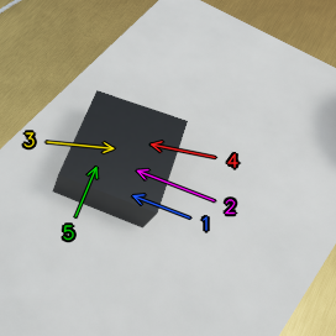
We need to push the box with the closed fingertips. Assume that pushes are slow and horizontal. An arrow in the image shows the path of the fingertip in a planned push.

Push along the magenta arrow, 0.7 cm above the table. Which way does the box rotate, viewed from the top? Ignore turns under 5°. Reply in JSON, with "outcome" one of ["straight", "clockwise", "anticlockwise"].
{"outcome": "straight"}
